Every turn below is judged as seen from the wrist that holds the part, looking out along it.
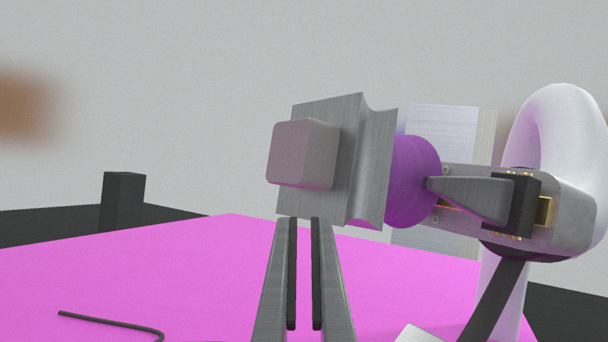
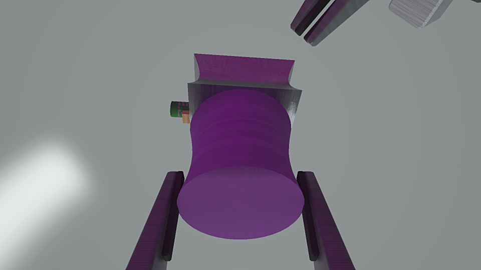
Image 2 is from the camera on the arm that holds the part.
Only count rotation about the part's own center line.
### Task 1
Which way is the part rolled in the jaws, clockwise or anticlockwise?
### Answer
clockwise
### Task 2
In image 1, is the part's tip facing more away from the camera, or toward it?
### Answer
toward
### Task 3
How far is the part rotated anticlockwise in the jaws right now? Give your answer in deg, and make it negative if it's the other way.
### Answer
-4
